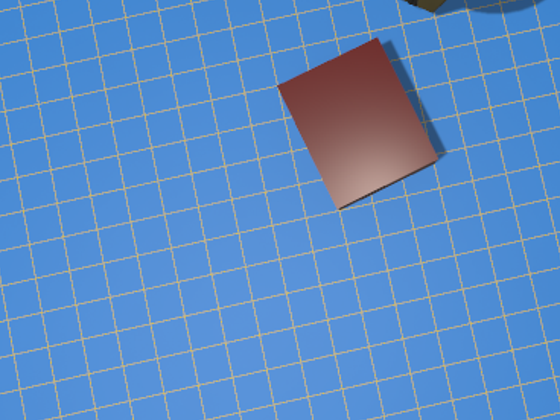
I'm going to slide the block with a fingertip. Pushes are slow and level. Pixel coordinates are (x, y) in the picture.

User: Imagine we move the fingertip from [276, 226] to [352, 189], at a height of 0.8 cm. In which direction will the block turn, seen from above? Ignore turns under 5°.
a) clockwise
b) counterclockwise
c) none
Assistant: b
